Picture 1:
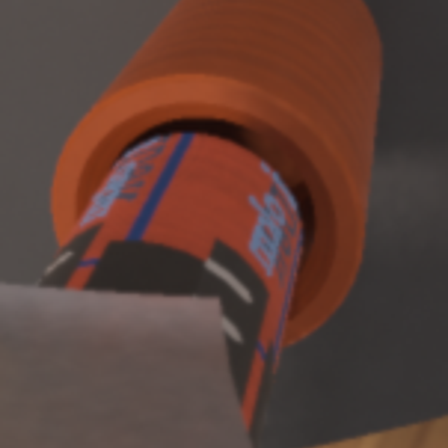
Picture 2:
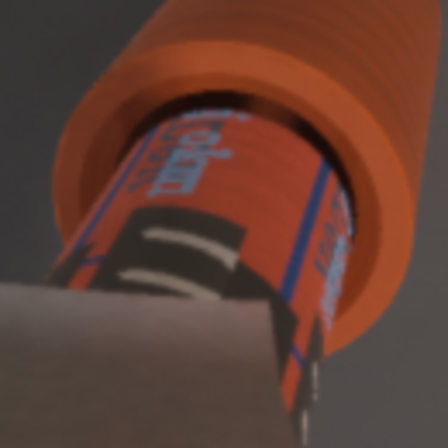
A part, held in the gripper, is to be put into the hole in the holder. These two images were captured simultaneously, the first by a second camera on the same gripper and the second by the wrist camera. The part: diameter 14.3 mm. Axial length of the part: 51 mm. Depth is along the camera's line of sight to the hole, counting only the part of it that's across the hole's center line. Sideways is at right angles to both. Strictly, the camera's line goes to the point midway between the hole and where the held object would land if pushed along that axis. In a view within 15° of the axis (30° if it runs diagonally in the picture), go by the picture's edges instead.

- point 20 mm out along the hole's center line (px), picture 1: (138, 388)
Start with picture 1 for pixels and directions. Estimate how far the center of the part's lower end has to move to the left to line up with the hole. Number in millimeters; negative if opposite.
-0.3
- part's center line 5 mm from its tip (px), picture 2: (214, 258)
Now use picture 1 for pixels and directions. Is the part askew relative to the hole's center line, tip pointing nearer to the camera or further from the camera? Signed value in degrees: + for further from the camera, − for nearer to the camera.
0
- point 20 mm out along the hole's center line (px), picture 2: (145, 404)
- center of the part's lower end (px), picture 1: (198, 228)
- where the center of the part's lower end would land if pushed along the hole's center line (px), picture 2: (232, 218)
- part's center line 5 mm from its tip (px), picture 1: (184, 261)
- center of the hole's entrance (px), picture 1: (203, 227)
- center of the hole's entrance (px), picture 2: (227, 218)
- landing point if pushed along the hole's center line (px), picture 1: (199, 227)
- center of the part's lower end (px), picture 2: (231, 219)
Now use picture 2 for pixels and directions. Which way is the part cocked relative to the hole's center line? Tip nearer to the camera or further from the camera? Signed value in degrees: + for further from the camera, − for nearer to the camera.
0
